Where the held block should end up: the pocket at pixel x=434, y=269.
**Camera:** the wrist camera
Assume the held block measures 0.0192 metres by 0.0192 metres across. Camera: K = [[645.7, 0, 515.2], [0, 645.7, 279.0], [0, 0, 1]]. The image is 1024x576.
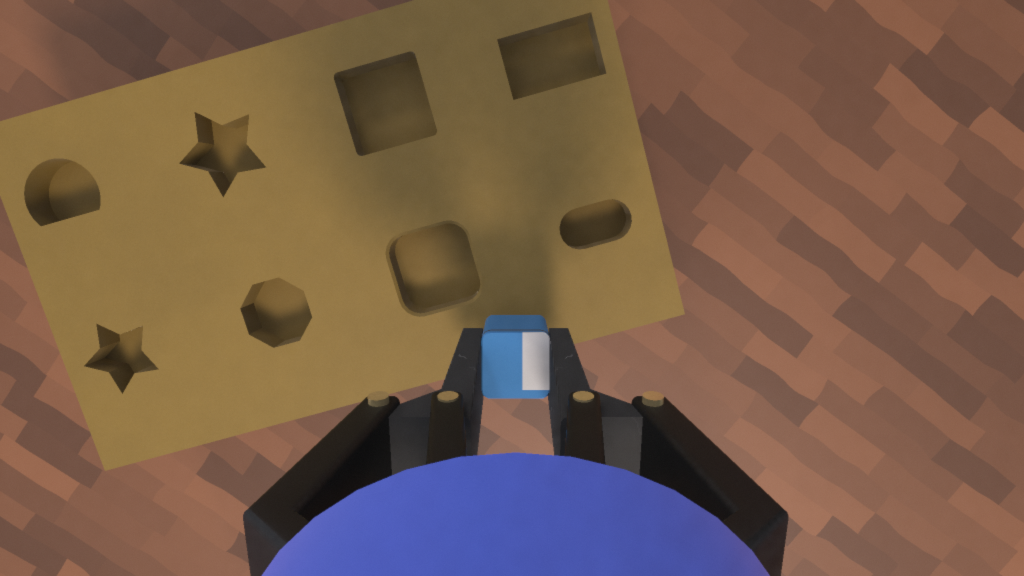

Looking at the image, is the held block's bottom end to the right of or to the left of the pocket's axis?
Right

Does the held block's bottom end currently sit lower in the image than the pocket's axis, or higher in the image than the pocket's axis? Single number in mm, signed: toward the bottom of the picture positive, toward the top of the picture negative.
23

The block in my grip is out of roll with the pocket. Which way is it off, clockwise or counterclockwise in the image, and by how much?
Clockwise, by 16°.

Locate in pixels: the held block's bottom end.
[515, 344]

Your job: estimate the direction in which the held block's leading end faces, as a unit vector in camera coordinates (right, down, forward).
[0.00, -0.13, 0.99]

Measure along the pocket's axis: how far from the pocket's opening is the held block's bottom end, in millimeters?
Hard to tell from nearly end-on: roughly 4 to 26 mm. A look from the side would help.

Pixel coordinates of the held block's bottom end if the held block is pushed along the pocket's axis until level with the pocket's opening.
[515, 338]

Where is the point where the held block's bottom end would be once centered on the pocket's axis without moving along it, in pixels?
[431, 272]

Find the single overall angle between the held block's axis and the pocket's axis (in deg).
0°
